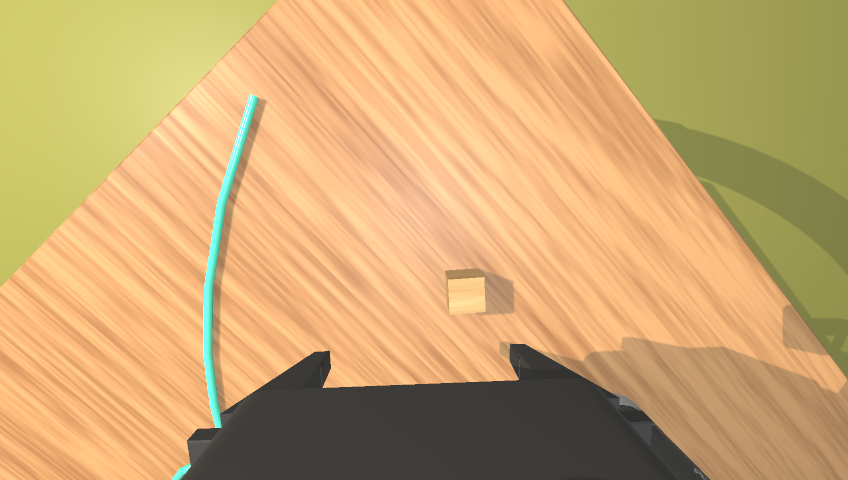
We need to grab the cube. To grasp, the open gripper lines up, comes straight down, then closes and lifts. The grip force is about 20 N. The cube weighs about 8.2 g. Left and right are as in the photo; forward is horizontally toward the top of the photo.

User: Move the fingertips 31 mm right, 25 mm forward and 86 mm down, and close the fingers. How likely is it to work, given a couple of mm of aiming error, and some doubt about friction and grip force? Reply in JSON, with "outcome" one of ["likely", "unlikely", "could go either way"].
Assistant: {"outcome": "unlikely"}

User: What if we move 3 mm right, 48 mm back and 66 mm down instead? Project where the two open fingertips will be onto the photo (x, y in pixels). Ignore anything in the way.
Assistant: [361, 376] and [484, 372]
